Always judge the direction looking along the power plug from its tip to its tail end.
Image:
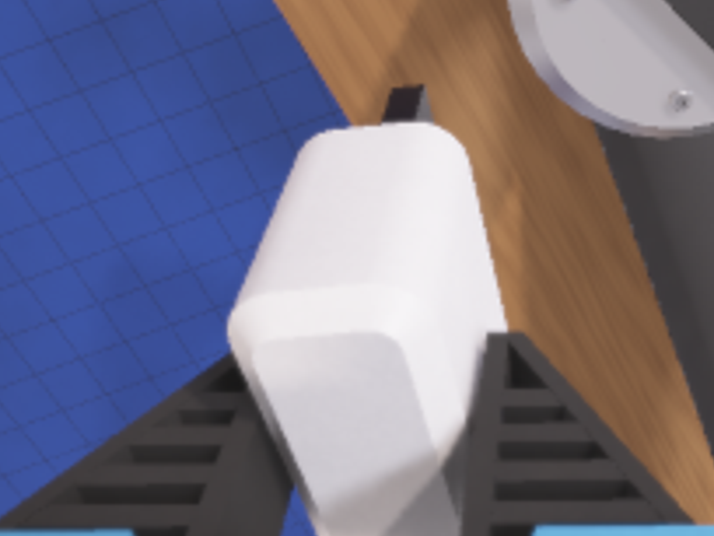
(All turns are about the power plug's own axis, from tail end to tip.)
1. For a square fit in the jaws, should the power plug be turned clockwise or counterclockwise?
counterclockwise

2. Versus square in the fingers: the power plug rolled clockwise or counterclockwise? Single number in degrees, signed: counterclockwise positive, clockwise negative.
-6

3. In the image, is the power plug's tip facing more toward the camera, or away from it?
away
